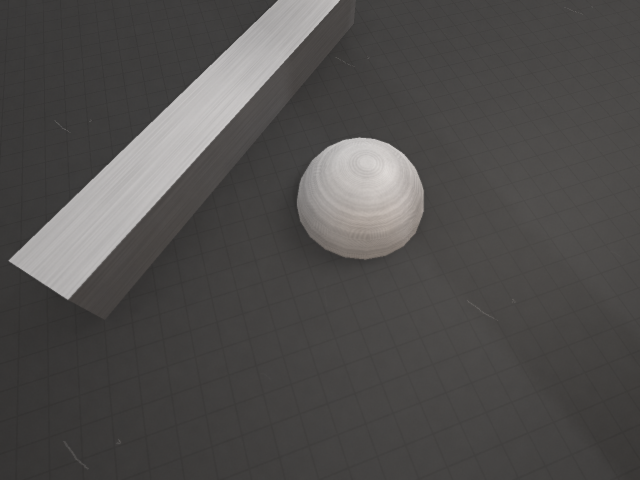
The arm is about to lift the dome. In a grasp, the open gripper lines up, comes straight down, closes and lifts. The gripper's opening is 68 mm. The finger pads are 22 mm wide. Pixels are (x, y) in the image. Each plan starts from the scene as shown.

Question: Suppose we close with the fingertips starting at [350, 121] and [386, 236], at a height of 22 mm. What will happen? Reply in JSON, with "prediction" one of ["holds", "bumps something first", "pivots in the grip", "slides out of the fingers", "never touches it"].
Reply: {"prediction": "slides out of the fingers"}

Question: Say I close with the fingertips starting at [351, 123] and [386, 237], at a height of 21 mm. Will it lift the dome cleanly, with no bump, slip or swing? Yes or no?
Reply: No
